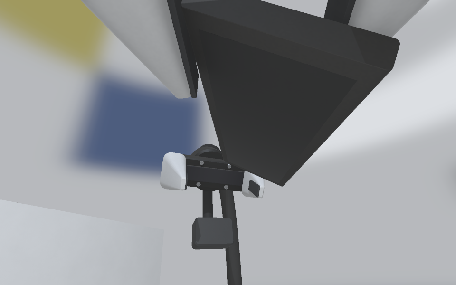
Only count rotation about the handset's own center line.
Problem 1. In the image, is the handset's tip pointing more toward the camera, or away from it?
Away
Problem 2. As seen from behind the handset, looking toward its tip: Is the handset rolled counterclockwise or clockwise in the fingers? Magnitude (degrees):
Clockwise, 28°
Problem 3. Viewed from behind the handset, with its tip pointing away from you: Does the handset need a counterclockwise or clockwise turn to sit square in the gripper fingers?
Counterclockwise
